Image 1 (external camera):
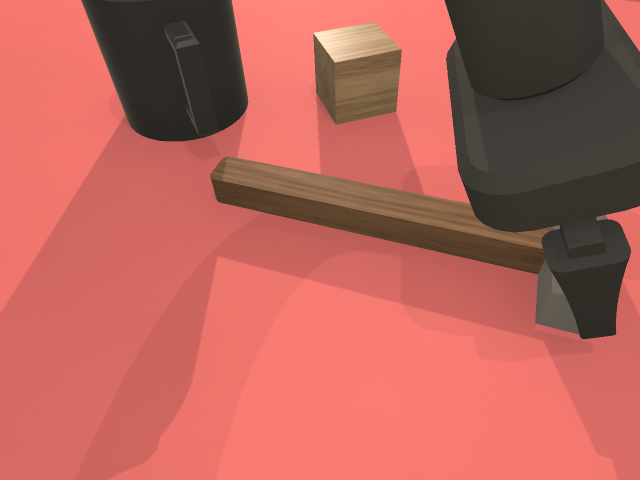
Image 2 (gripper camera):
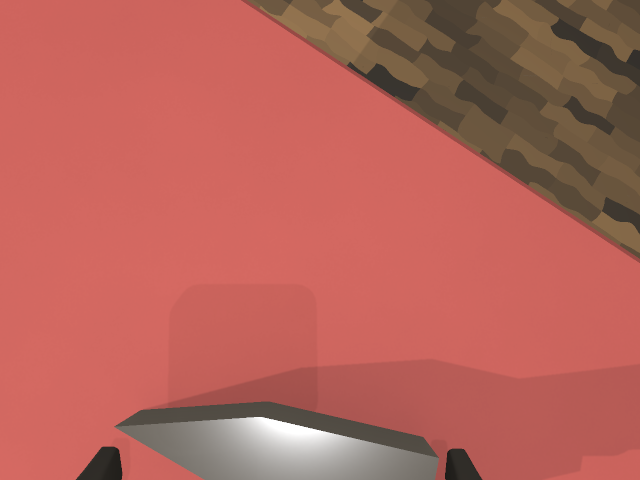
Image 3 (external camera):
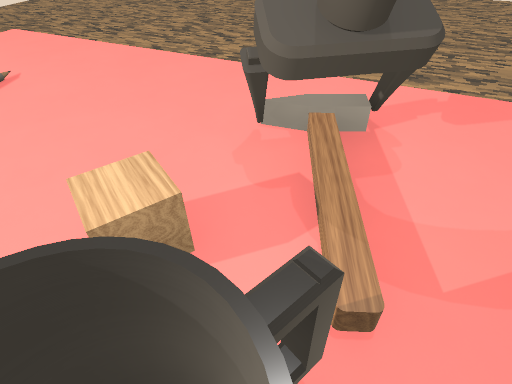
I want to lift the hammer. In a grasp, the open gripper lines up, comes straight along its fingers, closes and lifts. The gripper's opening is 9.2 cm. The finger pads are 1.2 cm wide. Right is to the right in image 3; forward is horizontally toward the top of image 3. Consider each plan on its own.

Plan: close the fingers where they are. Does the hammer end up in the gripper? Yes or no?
Yes

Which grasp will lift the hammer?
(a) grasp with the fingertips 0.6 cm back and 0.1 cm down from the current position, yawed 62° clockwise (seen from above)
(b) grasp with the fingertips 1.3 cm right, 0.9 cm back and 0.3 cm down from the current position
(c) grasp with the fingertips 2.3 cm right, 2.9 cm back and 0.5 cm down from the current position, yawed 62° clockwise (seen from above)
(b)

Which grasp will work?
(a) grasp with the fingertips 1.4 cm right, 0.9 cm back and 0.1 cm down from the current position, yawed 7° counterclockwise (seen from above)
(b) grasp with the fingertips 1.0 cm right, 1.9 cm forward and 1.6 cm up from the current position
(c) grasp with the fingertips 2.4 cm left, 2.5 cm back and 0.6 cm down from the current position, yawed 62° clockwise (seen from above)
(a)
